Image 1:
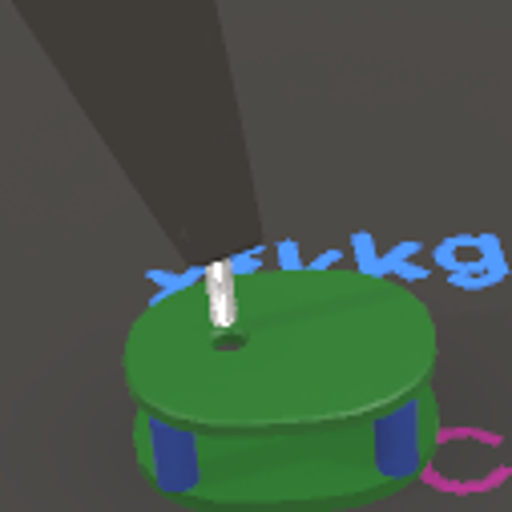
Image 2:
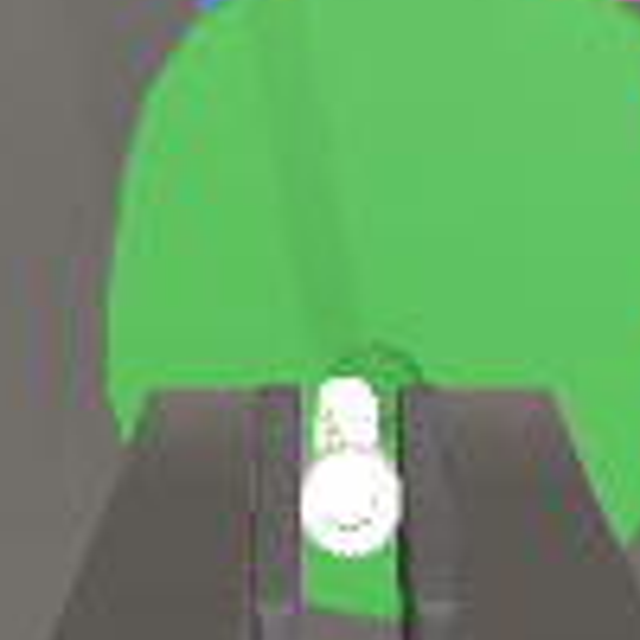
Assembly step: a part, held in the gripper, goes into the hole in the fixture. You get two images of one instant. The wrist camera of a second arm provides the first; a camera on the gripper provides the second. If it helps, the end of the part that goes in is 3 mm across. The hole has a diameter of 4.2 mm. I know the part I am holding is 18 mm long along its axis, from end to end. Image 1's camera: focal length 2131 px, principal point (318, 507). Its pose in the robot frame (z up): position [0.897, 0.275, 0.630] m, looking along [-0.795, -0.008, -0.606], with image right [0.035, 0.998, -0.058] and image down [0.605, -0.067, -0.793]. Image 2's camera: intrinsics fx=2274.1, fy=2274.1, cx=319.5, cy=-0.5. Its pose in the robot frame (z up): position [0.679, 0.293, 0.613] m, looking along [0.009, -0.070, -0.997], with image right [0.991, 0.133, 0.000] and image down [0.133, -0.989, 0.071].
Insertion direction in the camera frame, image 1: [0.06, 0.79, 0.61]
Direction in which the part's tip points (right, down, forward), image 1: [0.06, 0.79, 0.61]
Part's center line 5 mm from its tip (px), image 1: (220, 283)
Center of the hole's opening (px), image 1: (227, 338)
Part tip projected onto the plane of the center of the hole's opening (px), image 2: (344, 395)
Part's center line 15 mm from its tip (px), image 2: (348, 484)
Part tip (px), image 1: (223, 319)
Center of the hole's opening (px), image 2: (375, 393)
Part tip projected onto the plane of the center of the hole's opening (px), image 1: (225, 331)
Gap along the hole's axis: 2 mm
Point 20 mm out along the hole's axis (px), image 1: (212, 188)
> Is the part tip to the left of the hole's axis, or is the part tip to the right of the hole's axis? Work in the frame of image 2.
Left
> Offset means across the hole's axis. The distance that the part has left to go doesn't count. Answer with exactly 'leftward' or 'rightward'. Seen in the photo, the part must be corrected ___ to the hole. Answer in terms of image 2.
rightward
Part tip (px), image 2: (345, 403)
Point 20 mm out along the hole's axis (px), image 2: (386, 503)
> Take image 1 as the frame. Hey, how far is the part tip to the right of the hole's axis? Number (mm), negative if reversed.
0
